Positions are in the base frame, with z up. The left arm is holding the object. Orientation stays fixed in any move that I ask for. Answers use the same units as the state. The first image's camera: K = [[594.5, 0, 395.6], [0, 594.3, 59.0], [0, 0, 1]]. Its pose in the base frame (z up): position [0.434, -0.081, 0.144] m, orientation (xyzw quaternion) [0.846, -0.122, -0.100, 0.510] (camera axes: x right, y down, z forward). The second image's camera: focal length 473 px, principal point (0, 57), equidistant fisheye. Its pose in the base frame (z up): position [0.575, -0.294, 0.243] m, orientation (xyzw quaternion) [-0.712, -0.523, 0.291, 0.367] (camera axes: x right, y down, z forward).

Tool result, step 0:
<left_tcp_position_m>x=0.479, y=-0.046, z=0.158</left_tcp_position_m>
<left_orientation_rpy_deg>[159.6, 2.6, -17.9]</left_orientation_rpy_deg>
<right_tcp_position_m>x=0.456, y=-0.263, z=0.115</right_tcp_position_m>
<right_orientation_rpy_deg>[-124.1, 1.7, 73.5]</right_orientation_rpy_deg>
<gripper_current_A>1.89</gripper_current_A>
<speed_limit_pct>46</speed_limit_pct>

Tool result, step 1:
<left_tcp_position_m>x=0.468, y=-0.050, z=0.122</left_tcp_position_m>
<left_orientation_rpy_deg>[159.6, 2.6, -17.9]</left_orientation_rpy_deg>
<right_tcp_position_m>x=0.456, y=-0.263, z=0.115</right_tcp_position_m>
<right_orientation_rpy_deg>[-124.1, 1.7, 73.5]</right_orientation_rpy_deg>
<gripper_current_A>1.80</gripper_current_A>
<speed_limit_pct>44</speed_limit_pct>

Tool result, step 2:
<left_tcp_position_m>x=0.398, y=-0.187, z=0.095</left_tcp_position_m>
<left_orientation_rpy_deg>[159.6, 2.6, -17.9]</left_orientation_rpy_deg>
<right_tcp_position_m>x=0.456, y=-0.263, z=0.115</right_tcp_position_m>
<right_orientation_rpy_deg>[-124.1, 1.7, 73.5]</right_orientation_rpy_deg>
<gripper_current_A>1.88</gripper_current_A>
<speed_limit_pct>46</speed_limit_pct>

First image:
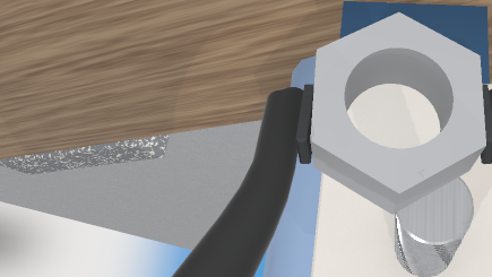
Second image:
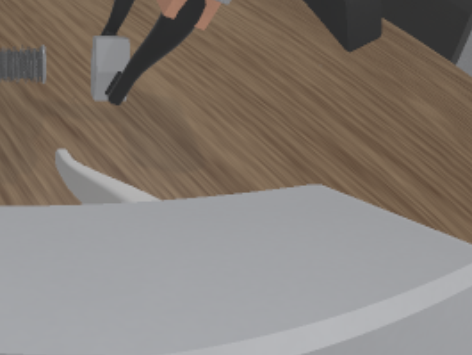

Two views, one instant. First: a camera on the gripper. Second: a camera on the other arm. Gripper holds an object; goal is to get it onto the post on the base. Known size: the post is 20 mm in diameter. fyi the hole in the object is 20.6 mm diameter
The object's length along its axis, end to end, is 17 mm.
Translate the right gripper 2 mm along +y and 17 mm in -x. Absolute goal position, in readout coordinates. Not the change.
x=0.439, y=-0.261, z=0.115
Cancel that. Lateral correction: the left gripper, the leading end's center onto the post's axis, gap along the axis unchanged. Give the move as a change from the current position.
x=0.010, y=-0.003, z=0.009
